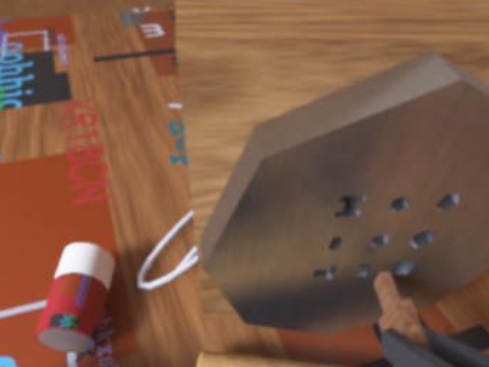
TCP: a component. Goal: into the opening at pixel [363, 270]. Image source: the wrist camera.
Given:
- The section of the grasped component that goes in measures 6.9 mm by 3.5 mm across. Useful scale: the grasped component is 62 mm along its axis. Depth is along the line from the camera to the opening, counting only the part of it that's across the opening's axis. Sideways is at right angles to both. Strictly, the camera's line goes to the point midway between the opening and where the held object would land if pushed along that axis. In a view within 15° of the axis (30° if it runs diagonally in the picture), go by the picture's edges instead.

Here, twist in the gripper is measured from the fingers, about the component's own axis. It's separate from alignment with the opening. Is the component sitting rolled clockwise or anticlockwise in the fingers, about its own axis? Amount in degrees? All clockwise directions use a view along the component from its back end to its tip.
Hard to tell from this view: somewhere between 18° clockwise and 15° anticlockwise. I'd look again from closer, or from another side.
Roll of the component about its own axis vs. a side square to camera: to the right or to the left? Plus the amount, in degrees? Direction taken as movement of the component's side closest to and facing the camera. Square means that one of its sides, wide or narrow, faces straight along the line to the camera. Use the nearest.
Hard to tell from this view: probably between 7° right and 39° right. I'd look again from closer, or from another side.
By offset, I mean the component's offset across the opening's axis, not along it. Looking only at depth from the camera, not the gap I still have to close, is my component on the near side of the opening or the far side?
It's on the near side.
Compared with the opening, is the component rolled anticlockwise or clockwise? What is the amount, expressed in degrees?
Hard to tell from this view: somewhere between 19° clockwise and 14° anticlockwise. A closer look or another angle would help.
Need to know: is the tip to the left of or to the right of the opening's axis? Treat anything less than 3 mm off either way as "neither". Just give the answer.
Right
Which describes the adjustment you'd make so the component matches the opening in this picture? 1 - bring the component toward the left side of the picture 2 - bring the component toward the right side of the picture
1
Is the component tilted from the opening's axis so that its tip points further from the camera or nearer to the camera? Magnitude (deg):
0°
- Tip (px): (381, 277)
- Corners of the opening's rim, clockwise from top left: (361, 264), (372, 263), (365, 275), (355, 276)
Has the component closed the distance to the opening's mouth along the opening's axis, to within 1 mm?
No
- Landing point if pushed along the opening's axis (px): (374, 261)
